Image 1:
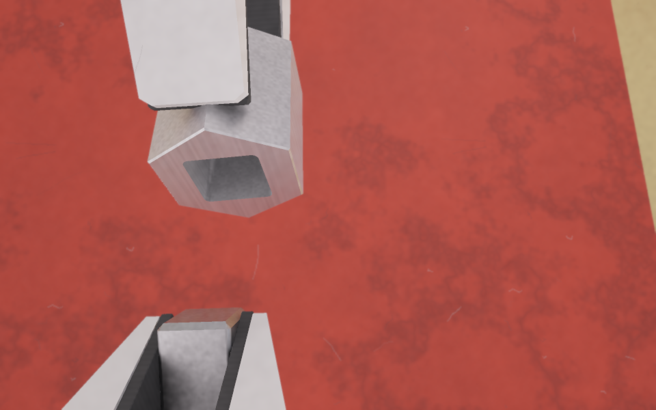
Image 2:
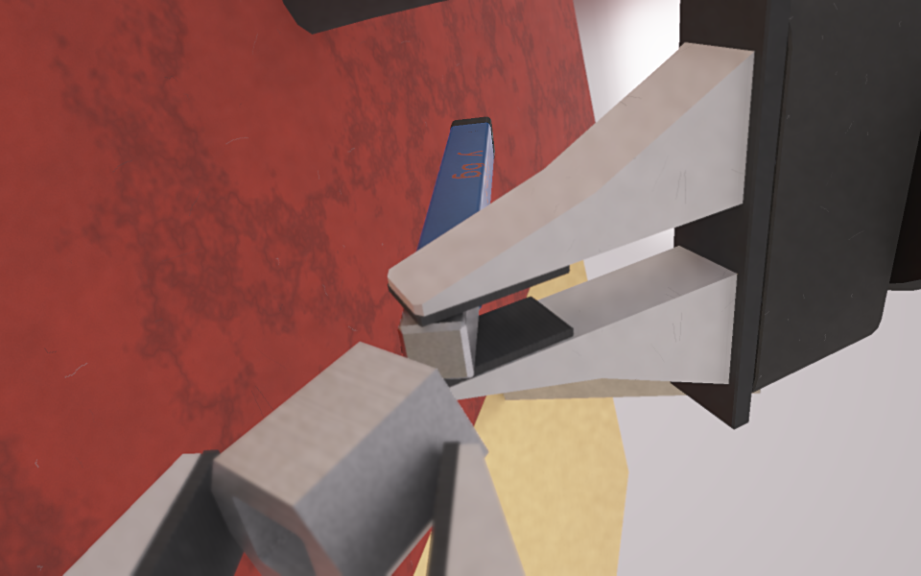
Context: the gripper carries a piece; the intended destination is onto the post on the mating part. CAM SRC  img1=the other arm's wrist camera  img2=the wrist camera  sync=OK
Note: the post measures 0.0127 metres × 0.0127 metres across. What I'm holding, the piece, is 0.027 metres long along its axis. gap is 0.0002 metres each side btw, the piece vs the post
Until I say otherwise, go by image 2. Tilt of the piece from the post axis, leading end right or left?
right
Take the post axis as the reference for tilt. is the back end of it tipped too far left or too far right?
left
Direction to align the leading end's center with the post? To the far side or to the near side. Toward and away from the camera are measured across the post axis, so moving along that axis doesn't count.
far side
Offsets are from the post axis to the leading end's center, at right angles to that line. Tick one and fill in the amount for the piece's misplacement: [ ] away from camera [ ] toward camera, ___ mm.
Toward camera, 5 mm
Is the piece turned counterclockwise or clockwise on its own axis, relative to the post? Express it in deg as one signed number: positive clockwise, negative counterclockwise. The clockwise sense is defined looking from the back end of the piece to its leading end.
1.3
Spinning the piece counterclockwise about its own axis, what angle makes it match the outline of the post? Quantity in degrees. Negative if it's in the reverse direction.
1.3
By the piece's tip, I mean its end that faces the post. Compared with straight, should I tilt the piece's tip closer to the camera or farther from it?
Farther from the camera.
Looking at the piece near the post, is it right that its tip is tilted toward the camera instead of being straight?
Yes
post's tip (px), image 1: x=204, y=314
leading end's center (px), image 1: x=229, y=180
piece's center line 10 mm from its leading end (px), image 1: x=233, y=136
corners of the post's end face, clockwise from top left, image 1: x=163, y=323, x=185, y=309, x=241, y=307, x=225, y=321
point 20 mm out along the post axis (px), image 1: x=199, y=203
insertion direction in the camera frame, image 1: [0.05, 1.00, 0.00]
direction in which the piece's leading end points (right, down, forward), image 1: [0.03, 0.85, -0.52]
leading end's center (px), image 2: x=411, y=418
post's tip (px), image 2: x=435, y=355
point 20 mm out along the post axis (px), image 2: x=423, y=429
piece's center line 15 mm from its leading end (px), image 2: x=343, y=486
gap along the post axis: 24 mm
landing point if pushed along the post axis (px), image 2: x=429, y=330
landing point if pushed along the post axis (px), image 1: x=235, y=313
